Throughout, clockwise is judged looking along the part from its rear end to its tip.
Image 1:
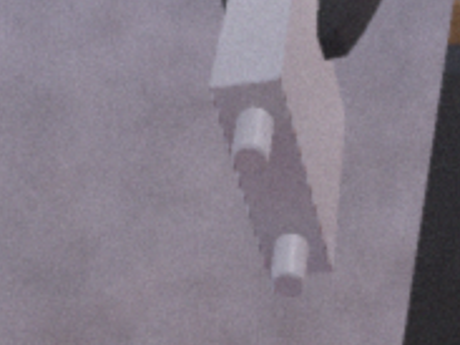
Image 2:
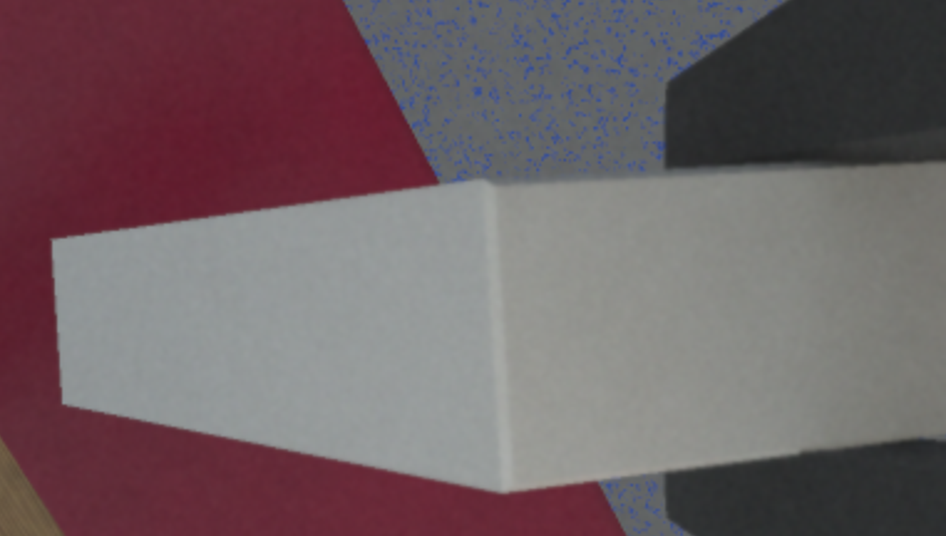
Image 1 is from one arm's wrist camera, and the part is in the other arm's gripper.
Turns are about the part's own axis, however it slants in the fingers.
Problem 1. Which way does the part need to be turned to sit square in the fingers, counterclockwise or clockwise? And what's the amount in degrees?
4 degrees clockwise
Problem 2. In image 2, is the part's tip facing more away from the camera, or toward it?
Away
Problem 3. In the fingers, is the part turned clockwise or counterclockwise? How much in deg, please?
4 degrees counterclockwise
